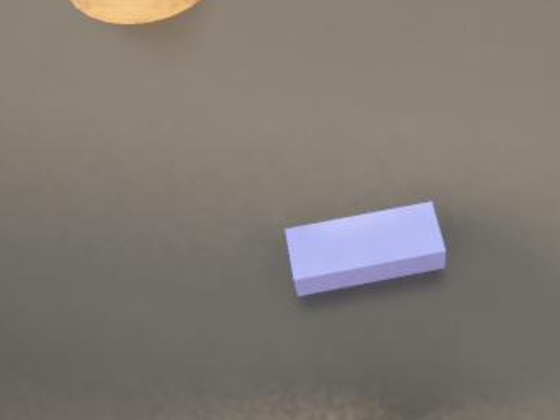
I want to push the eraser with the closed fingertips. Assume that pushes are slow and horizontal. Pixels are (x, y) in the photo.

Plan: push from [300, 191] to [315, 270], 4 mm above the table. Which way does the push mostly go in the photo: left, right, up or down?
down

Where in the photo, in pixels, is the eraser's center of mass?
[365, 248]

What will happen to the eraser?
It slides, and turns counterclockwise by about 40° (seen from above).
